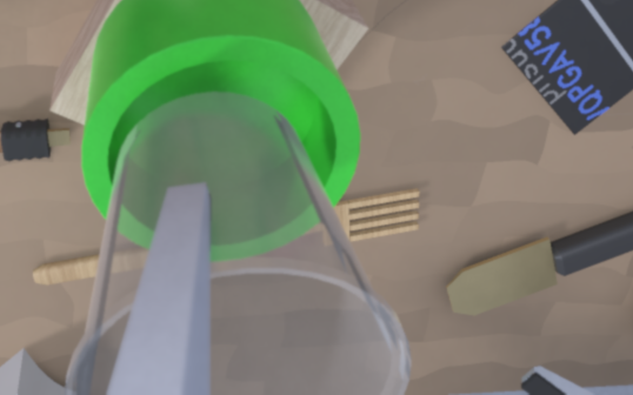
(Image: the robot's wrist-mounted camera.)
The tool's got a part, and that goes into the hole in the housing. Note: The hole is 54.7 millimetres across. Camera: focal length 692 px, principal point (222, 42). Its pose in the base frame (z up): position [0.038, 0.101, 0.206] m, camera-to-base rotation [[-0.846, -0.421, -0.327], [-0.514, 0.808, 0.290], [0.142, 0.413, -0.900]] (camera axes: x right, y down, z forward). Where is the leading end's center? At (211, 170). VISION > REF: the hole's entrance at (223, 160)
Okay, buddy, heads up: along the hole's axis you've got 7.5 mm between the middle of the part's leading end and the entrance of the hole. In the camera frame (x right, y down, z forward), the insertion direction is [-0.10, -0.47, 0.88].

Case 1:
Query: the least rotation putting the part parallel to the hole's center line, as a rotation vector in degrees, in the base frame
[0, 0, 0]

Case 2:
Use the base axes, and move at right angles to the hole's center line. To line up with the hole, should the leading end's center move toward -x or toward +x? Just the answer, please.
-x

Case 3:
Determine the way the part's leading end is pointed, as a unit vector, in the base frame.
[0.00, -0.08, -1.00]

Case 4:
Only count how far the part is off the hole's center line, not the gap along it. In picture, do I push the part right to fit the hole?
Yes

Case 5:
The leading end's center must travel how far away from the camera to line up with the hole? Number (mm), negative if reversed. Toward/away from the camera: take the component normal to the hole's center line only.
3.5

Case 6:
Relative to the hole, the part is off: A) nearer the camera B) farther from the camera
A

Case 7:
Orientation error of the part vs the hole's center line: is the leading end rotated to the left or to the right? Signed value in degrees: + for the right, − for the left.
0

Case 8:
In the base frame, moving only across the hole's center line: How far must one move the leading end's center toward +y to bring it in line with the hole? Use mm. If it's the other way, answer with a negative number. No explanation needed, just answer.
0.7

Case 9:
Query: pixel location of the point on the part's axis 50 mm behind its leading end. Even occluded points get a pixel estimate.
(238, 367)

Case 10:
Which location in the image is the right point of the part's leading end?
(303, 156)

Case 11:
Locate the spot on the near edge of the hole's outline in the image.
(209, 62)

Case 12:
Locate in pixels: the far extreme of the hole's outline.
(236, 243)

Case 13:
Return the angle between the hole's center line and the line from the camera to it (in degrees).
38°

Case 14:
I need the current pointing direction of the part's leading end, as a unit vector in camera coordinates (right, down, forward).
[-0.10, -0.48, 0.87]

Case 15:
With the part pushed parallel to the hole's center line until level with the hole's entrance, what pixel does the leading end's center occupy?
(208, 150)

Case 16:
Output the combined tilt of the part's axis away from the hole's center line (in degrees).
0°
